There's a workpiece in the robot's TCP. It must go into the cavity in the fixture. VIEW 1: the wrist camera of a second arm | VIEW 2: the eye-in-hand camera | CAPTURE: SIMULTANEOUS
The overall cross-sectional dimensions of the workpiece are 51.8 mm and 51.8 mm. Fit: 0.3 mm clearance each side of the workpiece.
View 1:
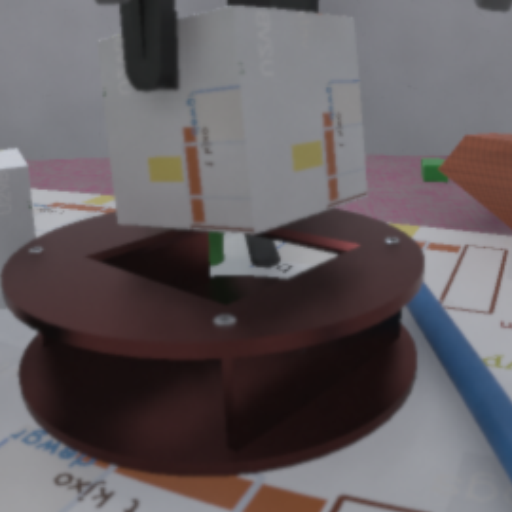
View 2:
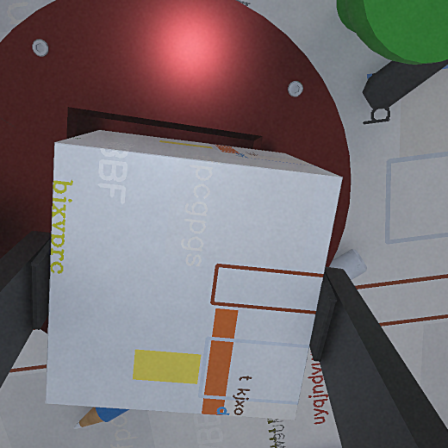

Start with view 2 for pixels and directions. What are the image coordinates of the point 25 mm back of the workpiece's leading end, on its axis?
(185, 255)
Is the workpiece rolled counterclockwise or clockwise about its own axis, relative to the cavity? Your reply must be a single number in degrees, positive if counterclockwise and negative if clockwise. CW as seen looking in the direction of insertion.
1
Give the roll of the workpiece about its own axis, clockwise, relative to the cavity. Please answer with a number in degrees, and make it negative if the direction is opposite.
-1
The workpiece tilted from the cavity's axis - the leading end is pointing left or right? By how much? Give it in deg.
left, 1°
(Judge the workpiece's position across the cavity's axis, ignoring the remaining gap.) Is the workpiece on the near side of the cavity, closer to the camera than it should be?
No
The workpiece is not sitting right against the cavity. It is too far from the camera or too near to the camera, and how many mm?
Too far from the camera, by 0.8 mm.
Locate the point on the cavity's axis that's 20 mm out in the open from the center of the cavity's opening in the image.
(152, 236)
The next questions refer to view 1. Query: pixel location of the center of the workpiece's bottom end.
(244, 209)
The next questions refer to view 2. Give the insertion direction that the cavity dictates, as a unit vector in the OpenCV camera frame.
[-0.04, -0.39, 0.92]
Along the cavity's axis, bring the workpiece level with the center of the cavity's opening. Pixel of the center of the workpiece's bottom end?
(184, 220)
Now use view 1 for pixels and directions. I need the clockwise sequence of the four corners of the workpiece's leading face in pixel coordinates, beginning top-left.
(118, 224), (237, 193), (367, 196), (254, 234)
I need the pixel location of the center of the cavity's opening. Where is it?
(222, 250)
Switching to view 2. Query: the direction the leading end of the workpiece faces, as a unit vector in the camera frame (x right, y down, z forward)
[-0.07, -0.29, 0.96]
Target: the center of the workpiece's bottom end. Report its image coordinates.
(183, 231)
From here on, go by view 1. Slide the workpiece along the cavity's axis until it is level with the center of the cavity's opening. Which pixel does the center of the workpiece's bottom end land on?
(244, 244)
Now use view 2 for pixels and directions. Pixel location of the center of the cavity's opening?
(156, 214)
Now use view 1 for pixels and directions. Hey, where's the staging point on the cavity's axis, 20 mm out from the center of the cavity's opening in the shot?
(219, 181)
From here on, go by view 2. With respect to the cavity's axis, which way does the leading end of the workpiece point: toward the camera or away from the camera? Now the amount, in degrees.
away, 6°
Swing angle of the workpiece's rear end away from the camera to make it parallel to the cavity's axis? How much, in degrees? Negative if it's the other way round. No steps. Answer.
6
